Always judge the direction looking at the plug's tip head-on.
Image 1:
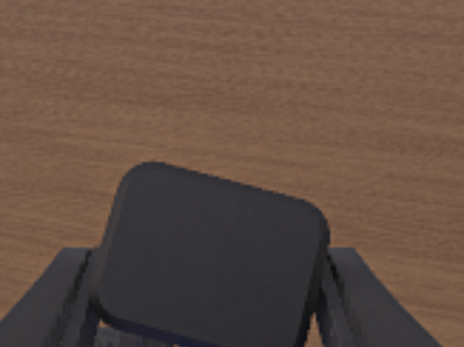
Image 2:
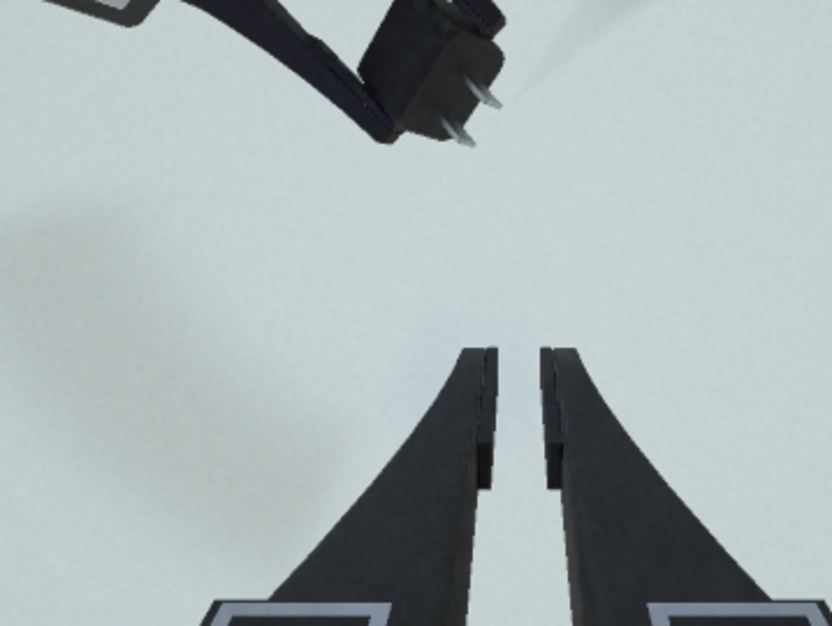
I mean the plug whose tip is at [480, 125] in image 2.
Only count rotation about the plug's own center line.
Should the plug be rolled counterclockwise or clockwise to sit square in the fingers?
Clockwise
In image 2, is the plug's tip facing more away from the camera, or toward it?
Toward
